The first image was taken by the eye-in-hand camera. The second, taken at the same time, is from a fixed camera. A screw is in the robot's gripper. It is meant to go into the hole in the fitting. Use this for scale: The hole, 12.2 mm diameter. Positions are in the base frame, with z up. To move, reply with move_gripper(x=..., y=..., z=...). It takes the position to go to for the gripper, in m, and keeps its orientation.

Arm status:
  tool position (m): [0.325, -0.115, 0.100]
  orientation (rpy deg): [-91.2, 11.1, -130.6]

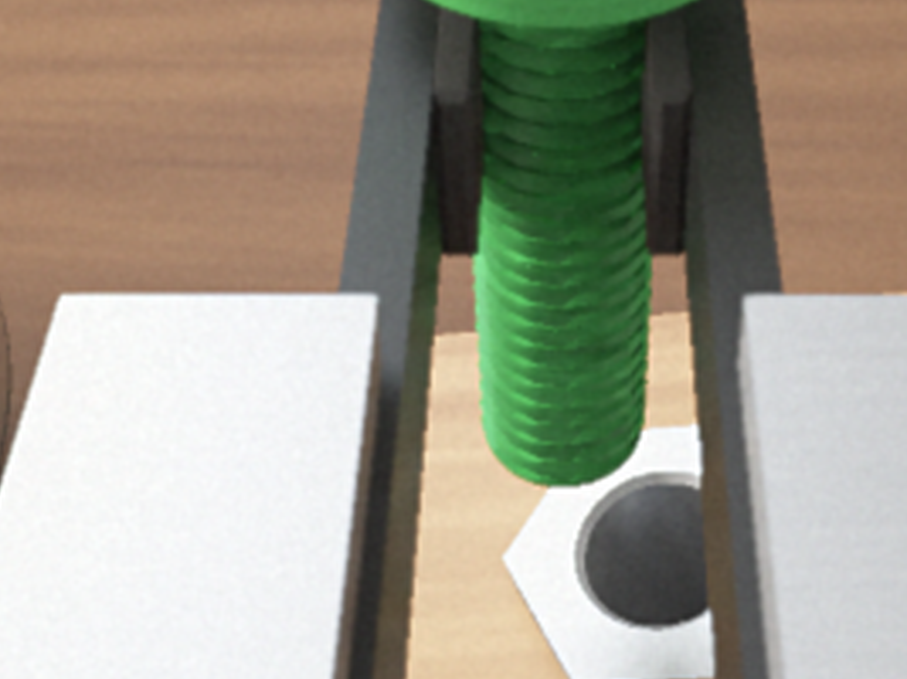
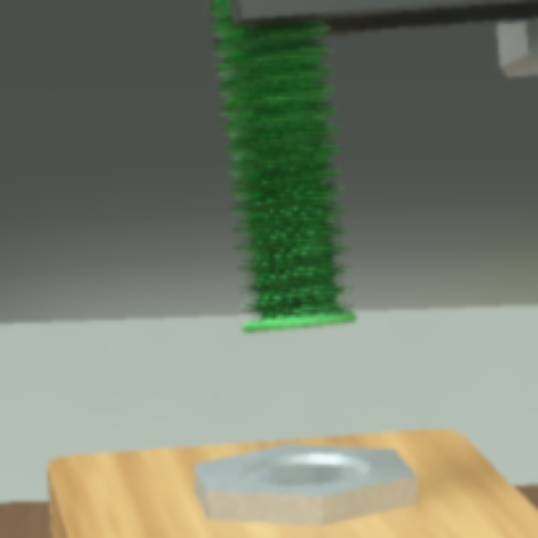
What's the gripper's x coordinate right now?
0.325 m
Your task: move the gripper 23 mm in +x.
move_gripper(x=0.348, y=-0.115, z=0.100)
